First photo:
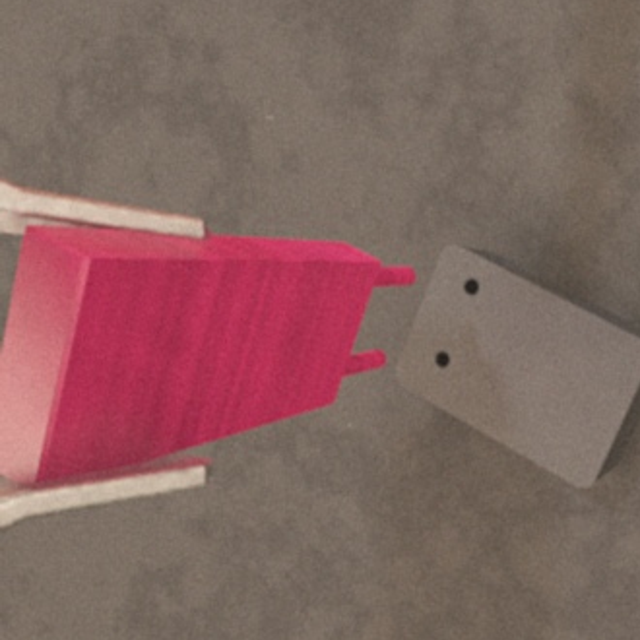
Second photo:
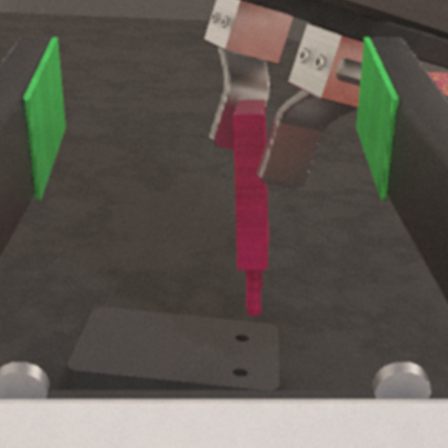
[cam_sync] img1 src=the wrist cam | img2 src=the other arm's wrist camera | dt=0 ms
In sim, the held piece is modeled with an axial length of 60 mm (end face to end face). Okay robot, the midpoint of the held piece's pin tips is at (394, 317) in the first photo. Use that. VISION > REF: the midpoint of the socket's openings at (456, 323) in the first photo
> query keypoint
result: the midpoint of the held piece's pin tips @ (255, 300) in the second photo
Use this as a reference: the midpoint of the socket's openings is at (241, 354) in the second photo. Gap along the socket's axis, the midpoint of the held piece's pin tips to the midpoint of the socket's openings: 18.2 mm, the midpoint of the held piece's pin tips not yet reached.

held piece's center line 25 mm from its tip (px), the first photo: (296, 330)
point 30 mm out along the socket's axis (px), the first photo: (360, 324)
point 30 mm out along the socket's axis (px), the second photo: (249, 263)
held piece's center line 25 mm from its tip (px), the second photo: (253, 220)
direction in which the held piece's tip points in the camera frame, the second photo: [0.03, 0.99, 0.10]
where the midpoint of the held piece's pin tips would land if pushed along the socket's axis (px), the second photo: (250, 355)
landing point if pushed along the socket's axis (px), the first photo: (448, 318)
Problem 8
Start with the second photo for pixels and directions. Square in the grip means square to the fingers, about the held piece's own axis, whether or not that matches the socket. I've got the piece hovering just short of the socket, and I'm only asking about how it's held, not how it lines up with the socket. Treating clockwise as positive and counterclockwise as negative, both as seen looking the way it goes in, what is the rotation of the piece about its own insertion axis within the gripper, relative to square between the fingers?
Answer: 27°
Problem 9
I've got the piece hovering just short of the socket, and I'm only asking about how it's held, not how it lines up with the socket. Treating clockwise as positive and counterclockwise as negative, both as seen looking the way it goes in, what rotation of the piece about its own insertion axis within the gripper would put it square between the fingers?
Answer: -27°
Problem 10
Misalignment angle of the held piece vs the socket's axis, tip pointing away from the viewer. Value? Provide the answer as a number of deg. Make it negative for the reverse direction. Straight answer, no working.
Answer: -3
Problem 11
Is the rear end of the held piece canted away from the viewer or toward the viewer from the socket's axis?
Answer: away
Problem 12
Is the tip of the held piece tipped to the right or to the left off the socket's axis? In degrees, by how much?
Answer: right, 6°
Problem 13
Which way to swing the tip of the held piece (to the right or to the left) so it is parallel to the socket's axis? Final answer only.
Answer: left
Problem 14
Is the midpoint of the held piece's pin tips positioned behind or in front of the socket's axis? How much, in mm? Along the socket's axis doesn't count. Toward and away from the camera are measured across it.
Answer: in front, 0.2 mm
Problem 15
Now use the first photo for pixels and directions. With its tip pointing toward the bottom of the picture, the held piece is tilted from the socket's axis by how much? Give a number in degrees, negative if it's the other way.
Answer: -6
